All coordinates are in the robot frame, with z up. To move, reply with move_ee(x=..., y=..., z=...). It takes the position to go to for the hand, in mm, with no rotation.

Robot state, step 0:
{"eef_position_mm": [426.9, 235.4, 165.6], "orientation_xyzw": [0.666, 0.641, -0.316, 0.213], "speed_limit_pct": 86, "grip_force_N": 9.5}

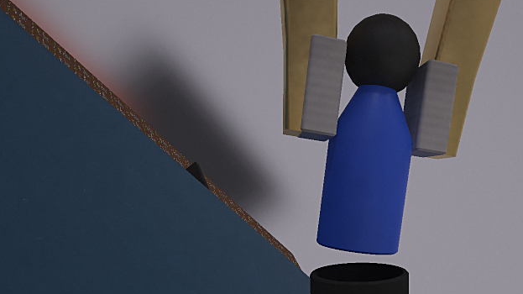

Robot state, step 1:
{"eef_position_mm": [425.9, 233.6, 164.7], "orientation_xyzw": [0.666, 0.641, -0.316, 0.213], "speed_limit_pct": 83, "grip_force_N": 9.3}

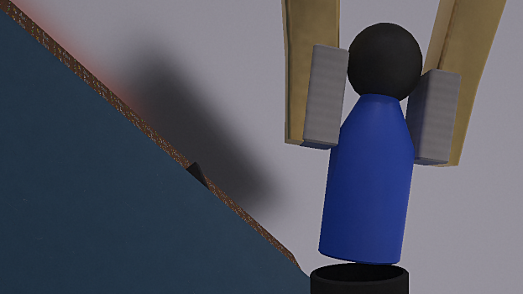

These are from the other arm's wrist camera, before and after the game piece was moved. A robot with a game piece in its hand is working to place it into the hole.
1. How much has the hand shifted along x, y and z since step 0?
[-1.0, -1.8, -0.9]
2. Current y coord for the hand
233.6
